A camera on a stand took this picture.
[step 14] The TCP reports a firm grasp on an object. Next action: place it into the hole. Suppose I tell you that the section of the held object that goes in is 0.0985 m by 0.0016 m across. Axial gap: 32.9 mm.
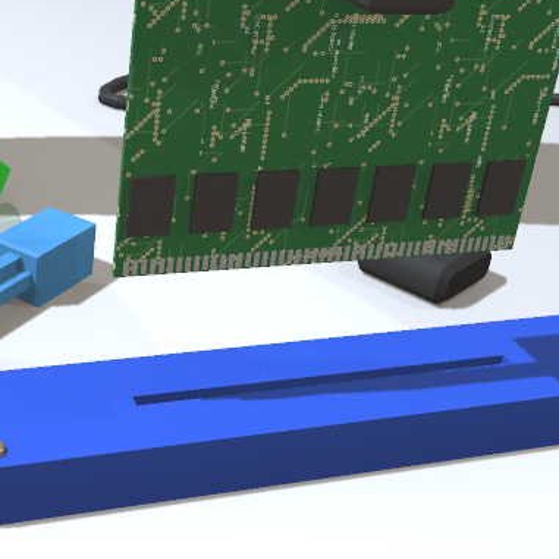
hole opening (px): x=331, y=378
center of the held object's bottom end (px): x=322, y=261
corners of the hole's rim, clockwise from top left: x=135, y=396, x=500, y=355, x=508, y=362, x=140, y=405
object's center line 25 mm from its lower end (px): x=341, y=158
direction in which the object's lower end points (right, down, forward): [-0.08, 0.89, 0.44]
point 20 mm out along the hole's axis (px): x=346, y=307
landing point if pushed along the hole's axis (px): x=299, y=383
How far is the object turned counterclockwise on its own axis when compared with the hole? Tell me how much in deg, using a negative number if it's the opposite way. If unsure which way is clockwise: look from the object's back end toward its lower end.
-1
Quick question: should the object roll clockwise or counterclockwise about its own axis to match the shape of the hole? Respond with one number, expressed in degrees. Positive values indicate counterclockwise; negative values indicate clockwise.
+1
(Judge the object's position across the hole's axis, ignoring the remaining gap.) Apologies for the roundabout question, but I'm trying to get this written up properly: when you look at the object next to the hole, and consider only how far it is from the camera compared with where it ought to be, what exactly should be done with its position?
Move it farther from the camera
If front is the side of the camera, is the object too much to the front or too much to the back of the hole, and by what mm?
Too much to the front, 5.0 mm.
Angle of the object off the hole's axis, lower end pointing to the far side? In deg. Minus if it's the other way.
0
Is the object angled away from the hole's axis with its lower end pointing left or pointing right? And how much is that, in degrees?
0°
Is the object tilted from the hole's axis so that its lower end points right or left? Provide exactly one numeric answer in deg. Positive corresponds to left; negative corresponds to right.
0
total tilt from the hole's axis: 0°
